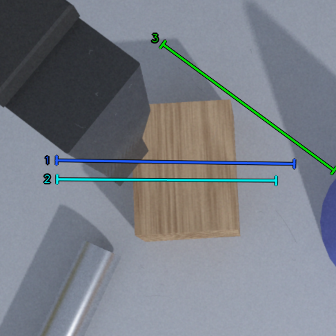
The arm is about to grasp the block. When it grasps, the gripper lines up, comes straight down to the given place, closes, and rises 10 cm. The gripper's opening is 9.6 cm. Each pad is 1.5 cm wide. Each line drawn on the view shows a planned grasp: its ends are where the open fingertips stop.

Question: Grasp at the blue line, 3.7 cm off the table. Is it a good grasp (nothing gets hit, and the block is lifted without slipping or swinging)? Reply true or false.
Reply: false
